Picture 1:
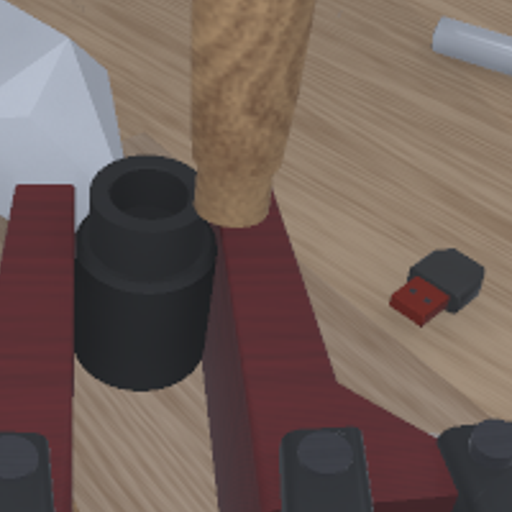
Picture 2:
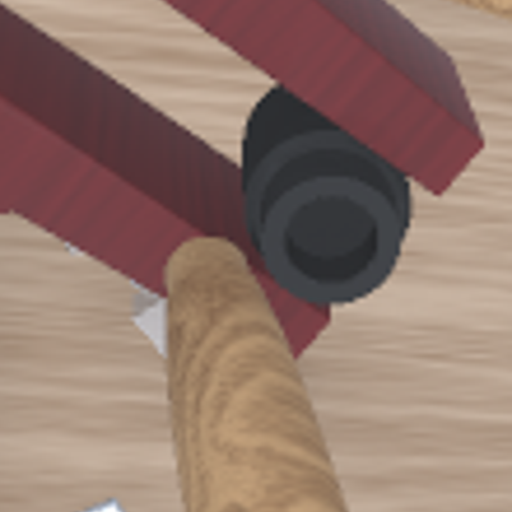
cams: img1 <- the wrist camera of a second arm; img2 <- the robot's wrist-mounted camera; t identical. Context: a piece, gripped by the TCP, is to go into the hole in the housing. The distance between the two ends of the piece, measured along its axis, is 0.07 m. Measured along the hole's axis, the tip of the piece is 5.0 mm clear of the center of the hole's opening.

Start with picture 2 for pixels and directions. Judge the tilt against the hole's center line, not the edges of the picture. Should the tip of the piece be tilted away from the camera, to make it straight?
Yes
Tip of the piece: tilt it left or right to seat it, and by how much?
Right by 8°
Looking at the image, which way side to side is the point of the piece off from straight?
Left
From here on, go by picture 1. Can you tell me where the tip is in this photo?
(230, 209)
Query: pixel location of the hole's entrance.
(149, 192)
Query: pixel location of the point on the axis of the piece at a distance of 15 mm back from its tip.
(247, 62)
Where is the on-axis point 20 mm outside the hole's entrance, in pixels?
(160, 27)
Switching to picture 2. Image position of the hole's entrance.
(331, 241)
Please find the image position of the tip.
(205, 270)
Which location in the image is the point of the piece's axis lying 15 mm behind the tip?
(231, 374)
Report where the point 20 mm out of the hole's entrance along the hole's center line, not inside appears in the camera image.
(343, 346)
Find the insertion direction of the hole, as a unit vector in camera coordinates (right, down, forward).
[0.00, -0.41, 0.91]
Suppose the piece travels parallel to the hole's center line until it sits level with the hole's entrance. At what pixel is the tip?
(206, 246)
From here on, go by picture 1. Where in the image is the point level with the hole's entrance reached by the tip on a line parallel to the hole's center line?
(225, 247)
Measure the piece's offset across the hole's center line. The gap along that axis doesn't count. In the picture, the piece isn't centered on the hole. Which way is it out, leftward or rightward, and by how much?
Rightward, 8.2 mm
